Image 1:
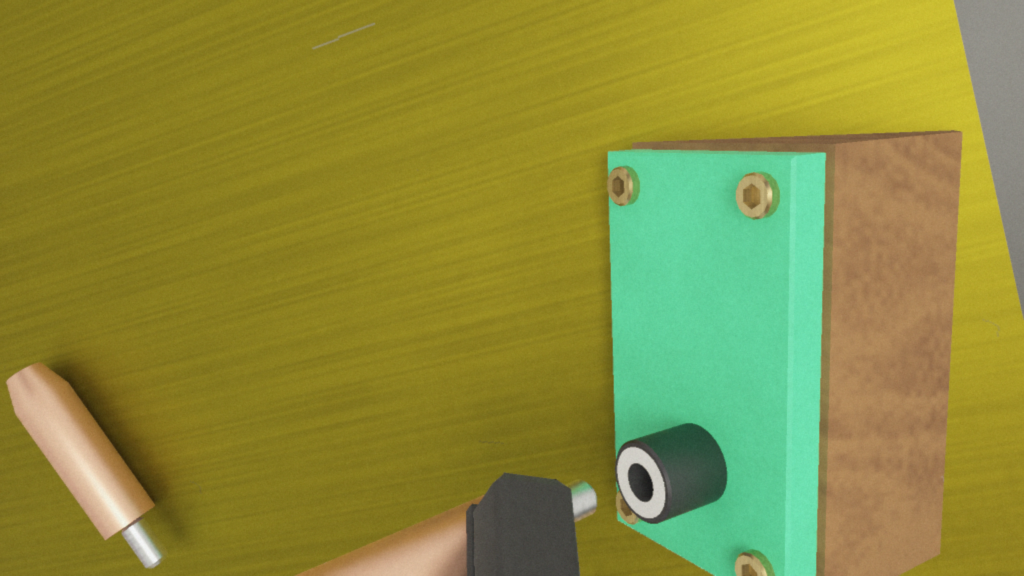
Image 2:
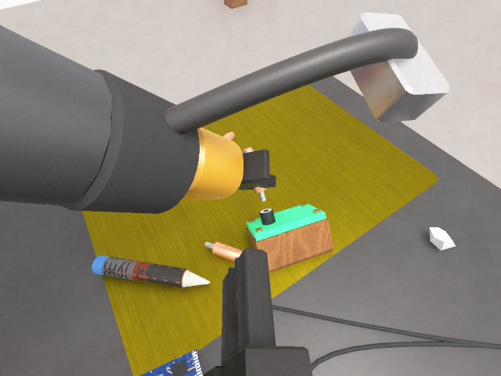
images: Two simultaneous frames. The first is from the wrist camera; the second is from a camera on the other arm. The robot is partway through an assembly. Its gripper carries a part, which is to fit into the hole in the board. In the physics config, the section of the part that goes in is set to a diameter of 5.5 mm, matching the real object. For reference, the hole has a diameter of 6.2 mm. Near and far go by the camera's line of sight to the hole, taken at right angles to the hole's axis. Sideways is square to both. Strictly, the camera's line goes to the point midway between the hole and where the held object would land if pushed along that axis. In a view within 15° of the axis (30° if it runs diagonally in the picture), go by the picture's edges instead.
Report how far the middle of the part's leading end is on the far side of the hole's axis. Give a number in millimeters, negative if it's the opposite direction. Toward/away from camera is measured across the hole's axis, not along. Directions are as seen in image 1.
0.3
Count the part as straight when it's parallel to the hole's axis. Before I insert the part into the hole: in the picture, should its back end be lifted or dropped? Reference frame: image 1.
Lifted
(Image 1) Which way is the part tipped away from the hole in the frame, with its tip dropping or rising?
rising
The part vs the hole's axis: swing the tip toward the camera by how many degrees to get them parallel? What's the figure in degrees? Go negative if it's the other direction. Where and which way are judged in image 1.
0
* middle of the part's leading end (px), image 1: (588, 495)
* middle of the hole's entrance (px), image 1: (640, 482)
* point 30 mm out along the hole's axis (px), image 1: (472, 540)
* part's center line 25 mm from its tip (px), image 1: (446, 560)
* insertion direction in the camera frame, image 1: [0.84, -0.15, 0.52]
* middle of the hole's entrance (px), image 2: (266, 210)
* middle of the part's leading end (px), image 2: (263, 200)
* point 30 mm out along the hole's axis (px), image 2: (258, 180)
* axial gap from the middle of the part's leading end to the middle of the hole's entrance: 9.6 mm
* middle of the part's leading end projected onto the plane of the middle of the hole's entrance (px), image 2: (266, 210)
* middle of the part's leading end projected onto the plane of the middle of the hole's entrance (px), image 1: (637, 478)
